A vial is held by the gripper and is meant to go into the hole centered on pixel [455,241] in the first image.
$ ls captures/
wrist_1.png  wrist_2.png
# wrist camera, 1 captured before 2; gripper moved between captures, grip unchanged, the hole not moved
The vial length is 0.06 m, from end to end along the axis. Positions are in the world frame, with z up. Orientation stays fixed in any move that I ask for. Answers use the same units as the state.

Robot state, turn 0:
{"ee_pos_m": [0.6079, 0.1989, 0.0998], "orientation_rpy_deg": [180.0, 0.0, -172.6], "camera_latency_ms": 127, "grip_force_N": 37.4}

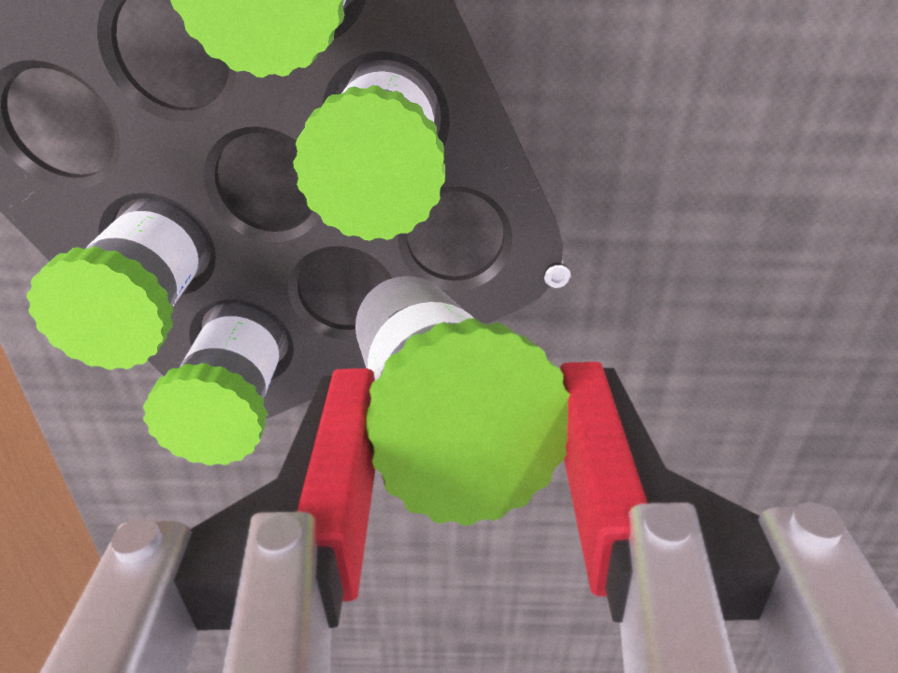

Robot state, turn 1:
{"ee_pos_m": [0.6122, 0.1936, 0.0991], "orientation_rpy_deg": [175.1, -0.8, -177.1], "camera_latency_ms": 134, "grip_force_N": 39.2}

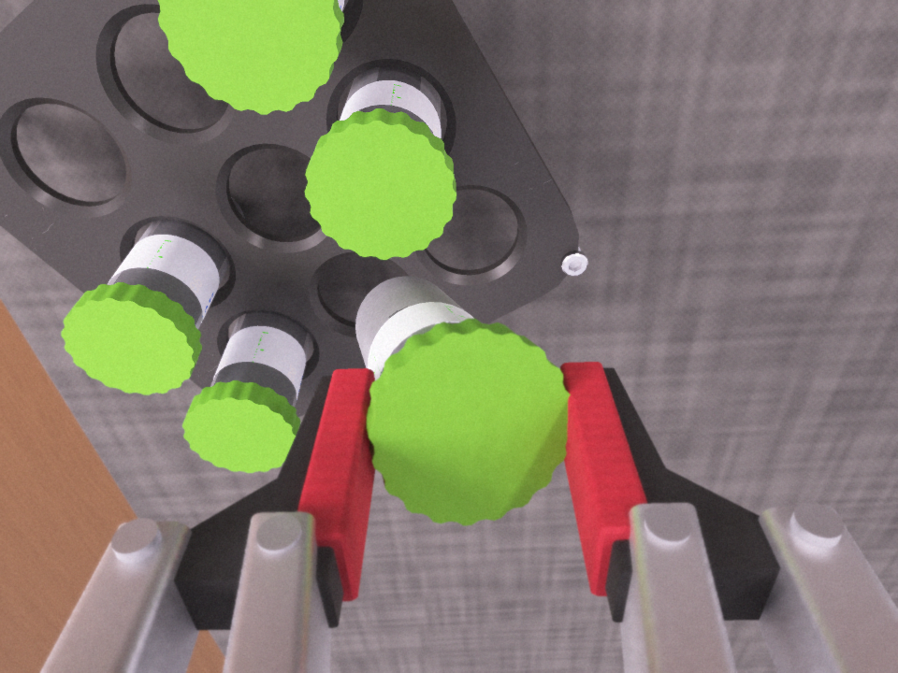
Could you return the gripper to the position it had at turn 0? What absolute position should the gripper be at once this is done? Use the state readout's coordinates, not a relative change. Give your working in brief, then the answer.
Now at [0.6122, 0.1936, 0.0991]
Move by [-0.0043, 0.0053, 0.0007]
x: 0.6122 - 0.0043 = 0.6079
y: 0.1936 + 0.0053 = 0.1989
z: 0.0991 + 0.0007 = 0.0998
So: [0.6079, 0.1989, 0.0998]

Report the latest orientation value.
[175.1, -0.8, -177.1]
